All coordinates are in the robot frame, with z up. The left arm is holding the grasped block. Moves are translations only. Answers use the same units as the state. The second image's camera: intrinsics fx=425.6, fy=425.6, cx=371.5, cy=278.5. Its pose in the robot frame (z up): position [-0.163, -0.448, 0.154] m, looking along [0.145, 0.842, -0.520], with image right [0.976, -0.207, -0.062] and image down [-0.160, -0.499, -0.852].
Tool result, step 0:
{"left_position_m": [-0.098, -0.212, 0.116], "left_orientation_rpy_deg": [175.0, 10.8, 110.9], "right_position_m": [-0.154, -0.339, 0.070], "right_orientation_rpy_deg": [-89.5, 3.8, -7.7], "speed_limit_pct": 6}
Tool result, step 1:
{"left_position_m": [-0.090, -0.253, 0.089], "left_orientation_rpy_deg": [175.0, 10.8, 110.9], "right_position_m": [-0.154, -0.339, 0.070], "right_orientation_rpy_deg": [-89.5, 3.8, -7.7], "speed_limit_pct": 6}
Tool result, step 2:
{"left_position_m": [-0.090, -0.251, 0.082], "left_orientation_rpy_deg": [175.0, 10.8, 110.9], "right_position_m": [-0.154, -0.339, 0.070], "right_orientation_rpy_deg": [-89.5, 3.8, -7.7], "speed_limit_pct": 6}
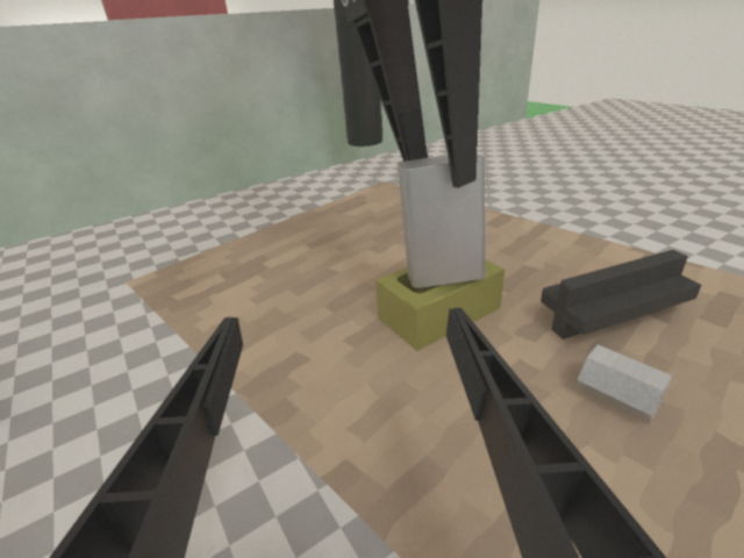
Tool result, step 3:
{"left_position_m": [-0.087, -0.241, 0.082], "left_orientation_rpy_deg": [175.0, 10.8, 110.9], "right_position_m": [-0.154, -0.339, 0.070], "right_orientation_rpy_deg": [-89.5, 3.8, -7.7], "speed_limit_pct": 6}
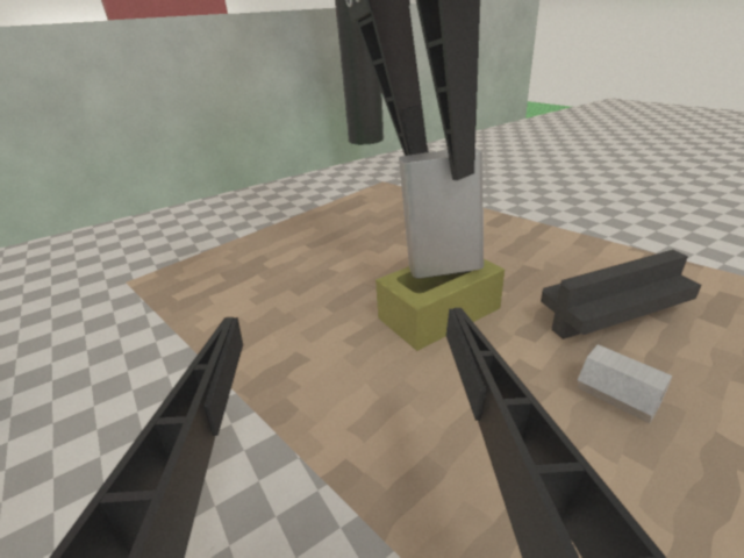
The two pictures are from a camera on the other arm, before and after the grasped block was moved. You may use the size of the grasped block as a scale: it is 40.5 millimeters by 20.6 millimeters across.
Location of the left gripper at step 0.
[-0.098, -0.212, 0.116]
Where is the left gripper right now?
[-0.087, -0.241, 0.082]
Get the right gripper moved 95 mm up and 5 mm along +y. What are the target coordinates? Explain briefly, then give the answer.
Now at [-0.154, -0.339, 0.070]
Move by [0.000, 0.005, 0.095]
x: -0.154 + 0.000 = -0.154
y: -0.339 + 0.005 = -0.334
z: 0.070 + 0.095 = 0.165
=> [-0.154, -0.334, 0.165]
